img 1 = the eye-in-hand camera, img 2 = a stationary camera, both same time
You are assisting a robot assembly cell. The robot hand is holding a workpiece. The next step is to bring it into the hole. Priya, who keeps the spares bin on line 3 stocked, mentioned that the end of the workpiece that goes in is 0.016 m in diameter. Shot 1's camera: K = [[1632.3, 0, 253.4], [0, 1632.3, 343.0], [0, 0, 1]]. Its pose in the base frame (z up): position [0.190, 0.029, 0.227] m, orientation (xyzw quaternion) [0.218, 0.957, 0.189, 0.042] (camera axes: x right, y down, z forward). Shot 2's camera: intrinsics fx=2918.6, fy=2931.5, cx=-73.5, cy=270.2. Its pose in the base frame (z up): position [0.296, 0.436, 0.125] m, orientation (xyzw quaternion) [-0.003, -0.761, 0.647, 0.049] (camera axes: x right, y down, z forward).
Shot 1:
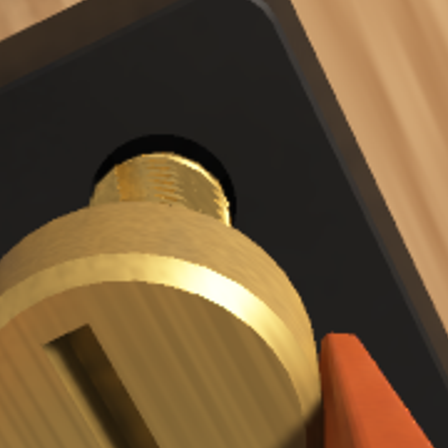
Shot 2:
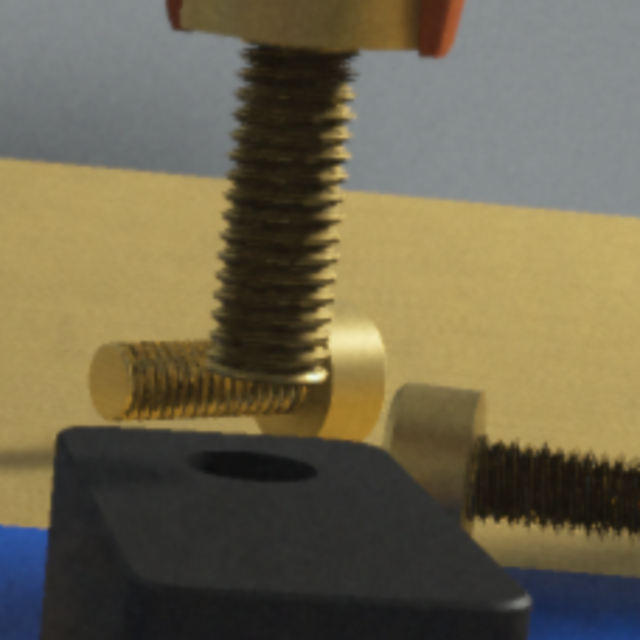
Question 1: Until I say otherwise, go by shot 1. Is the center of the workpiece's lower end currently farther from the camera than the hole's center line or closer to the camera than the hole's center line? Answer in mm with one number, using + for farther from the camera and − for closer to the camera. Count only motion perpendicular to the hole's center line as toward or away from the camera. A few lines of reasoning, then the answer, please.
Shot 1: tip at [159, 220], hole at [162, 205]
Shot 2: tip at [265, 373], hole at [251, 466]
Let g be the gap along the axis, d the offset away from shot 1's camera, and s the offset to the right in shot 1
s ≈ -0.1 mm
In shot 1 it looks 1.6 mm out along the axis: 0.3 g + 0.95 d = 1.6
In shot 2 it looks 11.8 mm out along the axis: 0.98 g - 0.2 d - 0.09 s = 11.8
Solving: g = 11.6 mm, d = -2.0 mm
So: -2.0
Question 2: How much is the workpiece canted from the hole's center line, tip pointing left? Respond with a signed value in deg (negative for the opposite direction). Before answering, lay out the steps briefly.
Tip at [159, 220]
50 mm back along its center line: [135, 405]
If it were straight, that would be at [128, 409]
The difference has a component of 6.4 px right
At about 12.3 px/mm, that's 6.4 / 12.3 = 0.5 mm
Its rear end leans asin(0.5 / 50) = 1° that way, so its tip points left
So: 1
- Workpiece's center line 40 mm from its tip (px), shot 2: [298, 60]
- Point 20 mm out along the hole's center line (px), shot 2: [265, 311]
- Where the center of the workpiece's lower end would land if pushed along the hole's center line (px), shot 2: [257, 463]
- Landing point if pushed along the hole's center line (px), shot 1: [164, 189]
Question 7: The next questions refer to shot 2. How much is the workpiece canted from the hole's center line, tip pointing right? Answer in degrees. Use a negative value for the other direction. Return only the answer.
-1
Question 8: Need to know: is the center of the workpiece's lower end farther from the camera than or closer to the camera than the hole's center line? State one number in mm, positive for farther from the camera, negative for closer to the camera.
1.9
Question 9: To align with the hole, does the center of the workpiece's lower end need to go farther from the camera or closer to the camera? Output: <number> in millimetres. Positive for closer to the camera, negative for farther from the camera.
1.9
